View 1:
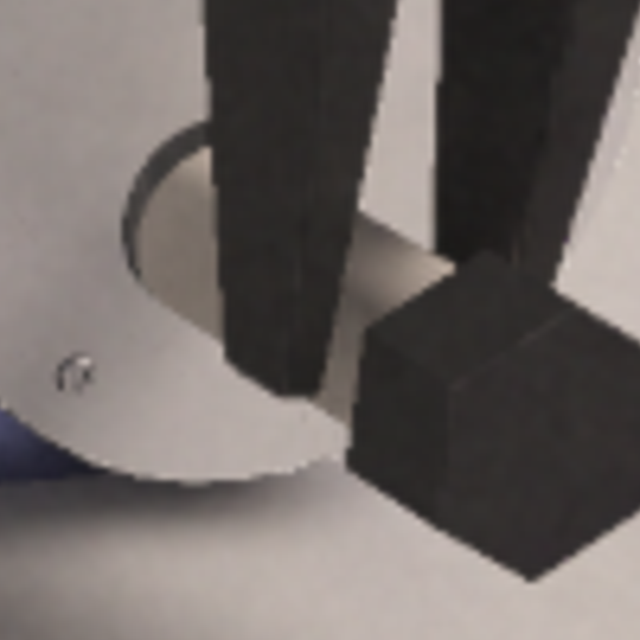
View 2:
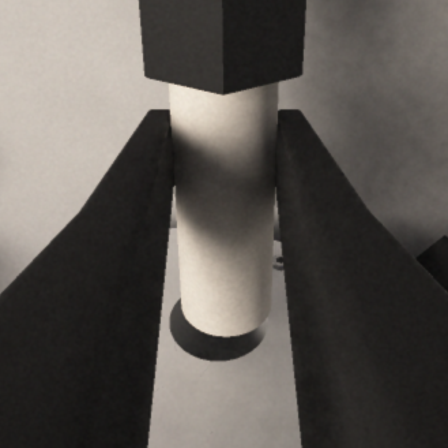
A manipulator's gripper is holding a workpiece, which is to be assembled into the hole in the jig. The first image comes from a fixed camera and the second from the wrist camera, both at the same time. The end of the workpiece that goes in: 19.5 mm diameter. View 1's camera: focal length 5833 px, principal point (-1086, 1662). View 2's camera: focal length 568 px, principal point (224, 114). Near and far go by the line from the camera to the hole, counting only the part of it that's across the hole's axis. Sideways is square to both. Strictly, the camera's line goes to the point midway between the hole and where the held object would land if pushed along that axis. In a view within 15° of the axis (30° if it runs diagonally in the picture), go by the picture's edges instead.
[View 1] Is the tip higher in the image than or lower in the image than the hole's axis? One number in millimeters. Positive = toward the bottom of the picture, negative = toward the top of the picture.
1.3
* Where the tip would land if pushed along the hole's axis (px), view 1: (196, 219)
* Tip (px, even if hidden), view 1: (208, 225)
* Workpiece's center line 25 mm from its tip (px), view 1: (315, 293)
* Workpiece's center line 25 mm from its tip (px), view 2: (225, 213)
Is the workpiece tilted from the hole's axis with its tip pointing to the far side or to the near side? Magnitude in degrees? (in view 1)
Near side, 1 degree
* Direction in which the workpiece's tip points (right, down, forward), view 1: [-0.28, -0.50, 0.82]
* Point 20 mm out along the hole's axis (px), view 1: (294, 260)
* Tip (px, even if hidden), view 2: (226, 307)
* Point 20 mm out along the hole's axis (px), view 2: (218, 248)
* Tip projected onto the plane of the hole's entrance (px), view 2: (226, 317)
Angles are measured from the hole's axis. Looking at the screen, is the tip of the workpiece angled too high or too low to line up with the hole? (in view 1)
Too high
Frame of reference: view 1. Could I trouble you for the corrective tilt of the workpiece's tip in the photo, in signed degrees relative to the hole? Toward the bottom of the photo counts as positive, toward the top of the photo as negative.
+2°
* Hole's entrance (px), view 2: (218, 319)
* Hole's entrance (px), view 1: (210, 213)
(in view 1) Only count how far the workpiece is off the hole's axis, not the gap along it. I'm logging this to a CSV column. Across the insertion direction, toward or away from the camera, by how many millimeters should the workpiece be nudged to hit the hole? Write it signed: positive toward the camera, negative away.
-1.3
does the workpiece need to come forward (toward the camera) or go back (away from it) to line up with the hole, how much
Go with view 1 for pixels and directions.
back, 1.3 mm
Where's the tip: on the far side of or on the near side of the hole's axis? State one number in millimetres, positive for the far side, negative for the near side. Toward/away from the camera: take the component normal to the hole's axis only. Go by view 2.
0.5
